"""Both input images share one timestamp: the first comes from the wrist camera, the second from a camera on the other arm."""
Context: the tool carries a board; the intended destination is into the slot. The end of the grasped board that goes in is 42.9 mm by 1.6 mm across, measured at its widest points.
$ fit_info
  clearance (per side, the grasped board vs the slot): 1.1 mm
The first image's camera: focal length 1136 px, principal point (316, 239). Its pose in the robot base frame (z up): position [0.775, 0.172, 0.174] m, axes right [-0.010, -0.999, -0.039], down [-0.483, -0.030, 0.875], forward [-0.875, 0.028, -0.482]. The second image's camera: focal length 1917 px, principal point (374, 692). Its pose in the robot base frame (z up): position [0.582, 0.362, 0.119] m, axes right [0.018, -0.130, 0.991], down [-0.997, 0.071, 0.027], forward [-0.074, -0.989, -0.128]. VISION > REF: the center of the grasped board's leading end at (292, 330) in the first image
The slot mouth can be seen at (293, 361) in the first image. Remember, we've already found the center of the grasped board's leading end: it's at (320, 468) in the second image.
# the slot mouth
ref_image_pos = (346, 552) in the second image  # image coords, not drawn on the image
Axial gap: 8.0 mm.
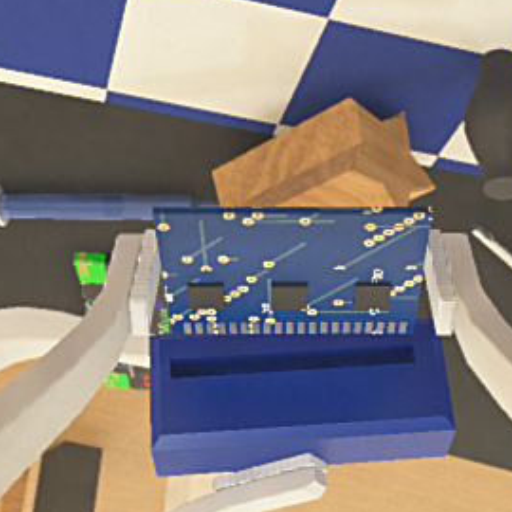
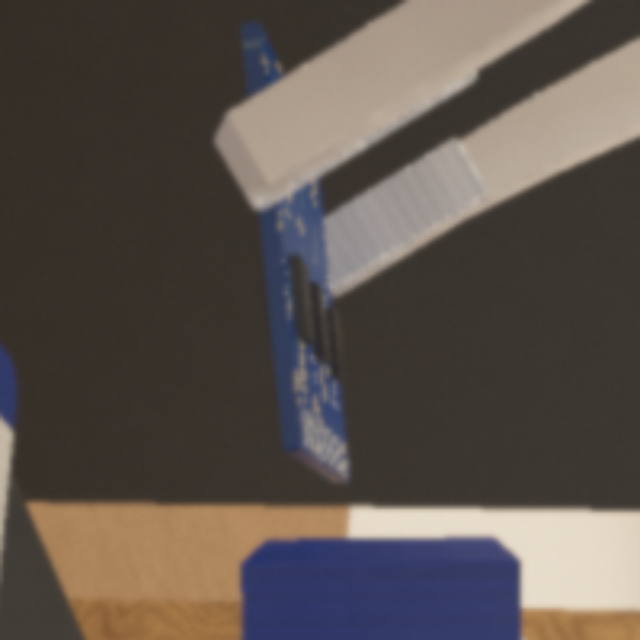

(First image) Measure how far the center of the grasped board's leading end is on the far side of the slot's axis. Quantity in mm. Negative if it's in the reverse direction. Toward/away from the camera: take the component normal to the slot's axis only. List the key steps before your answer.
The first image: leading end at (292, 330), slot at (293, 361)
The second image: leading end at (320, 468), slot at (346, 552)
Let g be the gap along the axis, d the offset away from the first image's camera, and s the offset to the right in the first image
s ≈ -0.3 mm
In the first image it looks 5.4 mm out along the axis: 0.42 g + 0.91 d = 5.4
In the second image it looks 7.9 mm out along the axis: 1.0 g - 0.01 d - 0.05 s = 7.9
Solving: g = 7.9 mm, d = 2.3 mm
Final answer: +2.3
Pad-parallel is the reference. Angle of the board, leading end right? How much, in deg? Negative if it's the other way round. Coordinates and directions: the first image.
0
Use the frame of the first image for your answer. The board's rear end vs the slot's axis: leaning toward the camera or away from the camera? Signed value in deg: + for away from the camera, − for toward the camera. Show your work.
If it were straight, the board would be seen about 26° from end-on
It's seen about 31° from end-on
Its rear end leans 31 - 26 = 5° away from the camera, so its leading end points toward the camera
Final answer: +5
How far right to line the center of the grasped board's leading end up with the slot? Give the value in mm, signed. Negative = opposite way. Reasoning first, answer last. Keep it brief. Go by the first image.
Leading end at (292, 330), slot at (293, 361)
Gap along the axis ≈ 8.0 mm
Pushed straight in, it lands at (292, 349)
Its miss has a component of 1.8 px left
Scale that way ≈ 5.43 px/mm
Offset = 1.8 / 5.43 = 0.3 mm
Final answer: +0.3
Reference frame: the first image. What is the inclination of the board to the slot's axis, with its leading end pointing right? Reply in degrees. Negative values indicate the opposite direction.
+1
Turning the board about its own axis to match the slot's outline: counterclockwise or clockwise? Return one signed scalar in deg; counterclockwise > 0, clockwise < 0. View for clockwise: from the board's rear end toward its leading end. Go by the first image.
+4
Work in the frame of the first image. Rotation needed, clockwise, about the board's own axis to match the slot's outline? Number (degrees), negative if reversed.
-4
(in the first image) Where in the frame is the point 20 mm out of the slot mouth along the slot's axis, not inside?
(295, 311)
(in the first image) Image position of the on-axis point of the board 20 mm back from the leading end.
(292, 267)
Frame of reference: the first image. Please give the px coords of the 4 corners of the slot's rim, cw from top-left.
(169, 359), (413, 344), (415, 362), (170, 378)
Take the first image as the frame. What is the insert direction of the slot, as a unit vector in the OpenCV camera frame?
[-0.04, 0.51, 0.86]
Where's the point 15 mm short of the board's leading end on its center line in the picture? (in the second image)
(304, 310)
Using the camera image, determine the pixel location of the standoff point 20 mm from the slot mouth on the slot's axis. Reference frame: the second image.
(343, 341)
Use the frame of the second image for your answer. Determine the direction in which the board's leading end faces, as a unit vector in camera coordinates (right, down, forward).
[0.10, 0.99, 0.04]
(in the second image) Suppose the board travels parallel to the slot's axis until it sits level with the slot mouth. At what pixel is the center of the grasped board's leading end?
(321, 552)
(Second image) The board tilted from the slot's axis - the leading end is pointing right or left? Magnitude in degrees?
5 degrees right
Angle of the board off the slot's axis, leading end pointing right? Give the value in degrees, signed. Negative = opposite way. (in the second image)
+5
